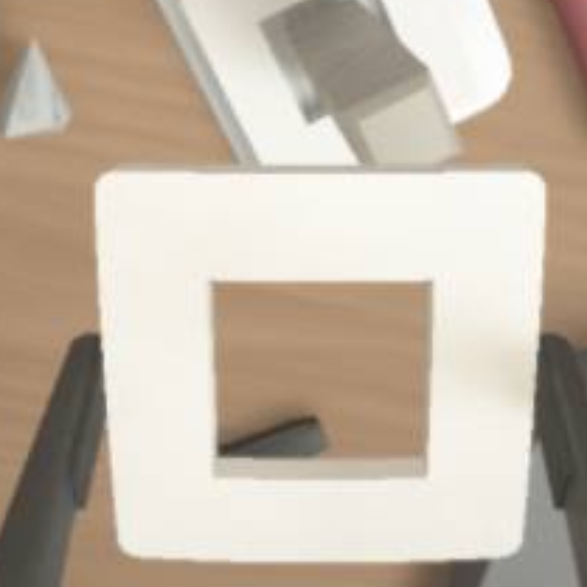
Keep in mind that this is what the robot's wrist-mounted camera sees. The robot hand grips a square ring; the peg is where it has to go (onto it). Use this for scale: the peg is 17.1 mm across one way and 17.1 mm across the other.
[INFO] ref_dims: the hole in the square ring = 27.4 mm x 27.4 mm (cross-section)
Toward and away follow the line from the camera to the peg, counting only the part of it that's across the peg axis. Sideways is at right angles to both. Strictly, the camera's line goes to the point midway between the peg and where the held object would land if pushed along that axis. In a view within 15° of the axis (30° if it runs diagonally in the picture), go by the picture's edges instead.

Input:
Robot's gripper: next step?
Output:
Tilt the square ring's rear end 5 degrees right and 15 degrees away from the camera, pivoting on its leading end. Twist it 25 degrees counterclockwise, as seen from its rear end. Move the square ring 27 mm right. Then slide it straight on.
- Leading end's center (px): (320, 366)
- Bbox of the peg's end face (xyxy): [357, 87, 453, 184]
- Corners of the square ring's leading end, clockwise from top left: (104, 162), (535, 162), (512, 533), (127, 533)
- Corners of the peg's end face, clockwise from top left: (357, 121), (427, 87), (453, 150), (386, 184)
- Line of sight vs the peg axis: 27 degrees
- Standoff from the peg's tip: 47 mm
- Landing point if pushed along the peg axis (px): (265, 212)
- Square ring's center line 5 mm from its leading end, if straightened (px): (328, 388)
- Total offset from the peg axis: 27 mm
